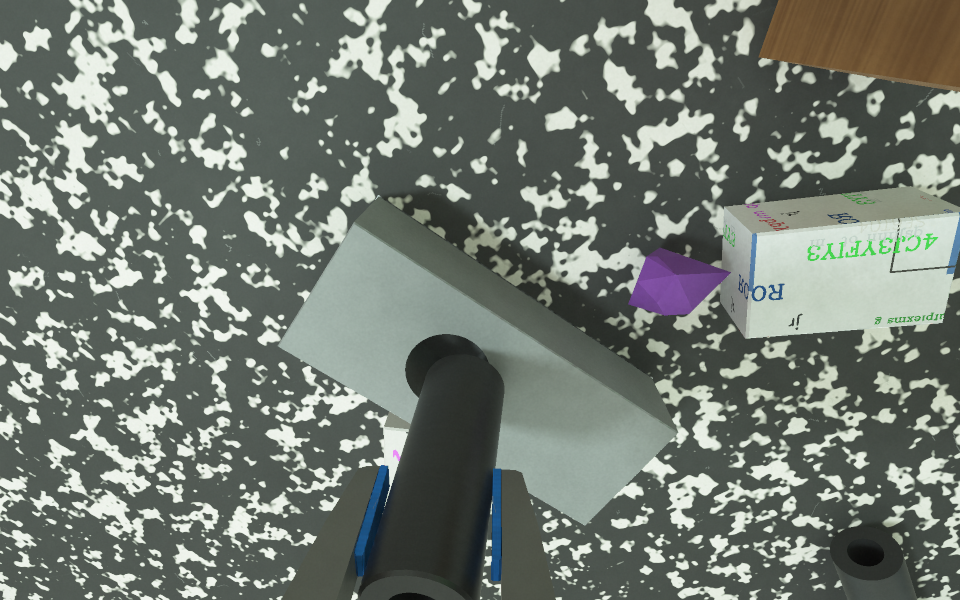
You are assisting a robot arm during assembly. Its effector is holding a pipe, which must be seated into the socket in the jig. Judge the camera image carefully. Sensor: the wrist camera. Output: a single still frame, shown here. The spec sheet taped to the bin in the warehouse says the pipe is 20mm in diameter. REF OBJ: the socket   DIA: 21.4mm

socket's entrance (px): x=447, y=372
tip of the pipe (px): x=464, y=386
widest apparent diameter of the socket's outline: 85 px
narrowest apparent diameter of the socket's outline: 74 px
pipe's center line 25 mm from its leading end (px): x=448, y=462
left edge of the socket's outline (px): x=405, y=366
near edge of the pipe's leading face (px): x=469, y=355
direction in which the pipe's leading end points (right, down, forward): [0.11, -0.50, 0.86]
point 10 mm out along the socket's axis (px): x=444, y=393
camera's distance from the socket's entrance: 14.2 cm
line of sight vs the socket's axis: 30°
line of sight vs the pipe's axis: 40°
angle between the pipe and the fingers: 10°
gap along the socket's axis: 2 mm
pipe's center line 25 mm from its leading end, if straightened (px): x=457, y=449
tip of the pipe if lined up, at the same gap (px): x=447, y=376
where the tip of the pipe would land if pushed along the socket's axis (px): x=464, y=383
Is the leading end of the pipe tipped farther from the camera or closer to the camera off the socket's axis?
closer
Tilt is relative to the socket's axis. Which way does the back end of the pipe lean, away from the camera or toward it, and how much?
Away from the camera, 9 degrees.
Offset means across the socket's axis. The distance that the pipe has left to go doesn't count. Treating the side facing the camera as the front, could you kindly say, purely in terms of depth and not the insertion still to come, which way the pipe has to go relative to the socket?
Toward the front
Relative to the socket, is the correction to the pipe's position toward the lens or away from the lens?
Toward the lens
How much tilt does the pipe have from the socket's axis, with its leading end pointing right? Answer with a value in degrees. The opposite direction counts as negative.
3
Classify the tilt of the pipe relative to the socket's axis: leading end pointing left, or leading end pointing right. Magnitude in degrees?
3° right
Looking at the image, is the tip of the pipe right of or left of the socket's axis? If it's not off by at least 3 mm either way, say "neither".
right
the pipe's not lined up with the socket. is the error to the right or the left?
to the right
